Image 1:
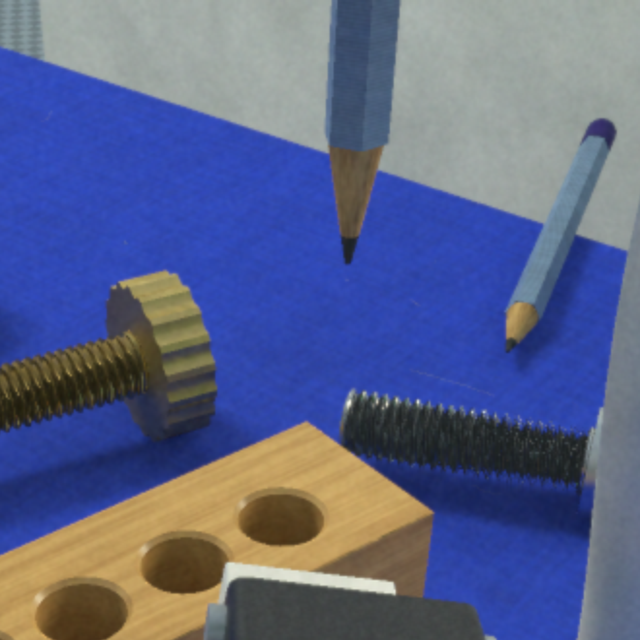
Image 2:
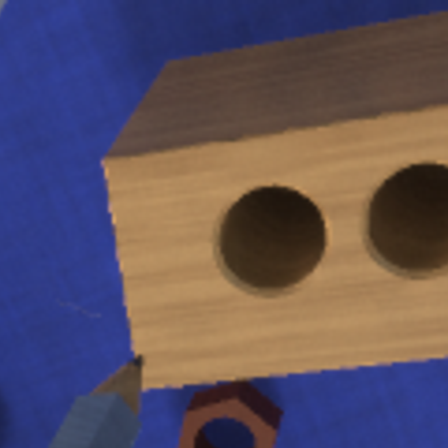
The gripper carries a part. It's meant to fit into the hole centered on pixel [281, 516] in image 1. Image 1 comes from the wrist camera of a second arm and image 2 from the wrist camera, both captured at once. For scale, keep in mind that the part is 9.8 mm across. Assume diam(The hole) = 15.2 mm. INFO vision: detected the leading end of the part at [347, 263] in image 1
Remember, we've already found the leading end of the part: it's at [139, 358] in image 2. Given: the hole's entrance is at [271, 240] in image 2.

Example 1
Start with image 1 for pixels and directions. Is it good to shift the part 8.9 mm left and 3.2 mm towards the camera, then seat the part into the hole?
No. Tilt the part's back end 2.1° towards the camera, pivoting on its leading end. Then make that move, and slide it straight in.
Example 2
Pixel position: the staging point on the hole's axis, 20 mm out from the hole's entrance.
[284, 419]
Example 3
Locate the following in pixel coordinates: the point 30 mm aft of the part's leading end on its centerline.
[361, 58]
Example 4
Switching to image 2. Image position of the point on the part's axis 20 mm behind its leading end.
[100, 430]
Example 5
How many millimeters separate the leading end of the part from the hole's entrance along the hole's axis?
46.4 mm
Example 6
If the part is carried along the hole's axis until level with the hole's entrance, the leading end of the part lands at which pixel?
[206, 226]
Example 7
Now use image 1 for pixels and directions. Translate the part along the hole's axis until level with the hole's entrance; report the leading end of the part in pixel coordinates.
[332, 506]
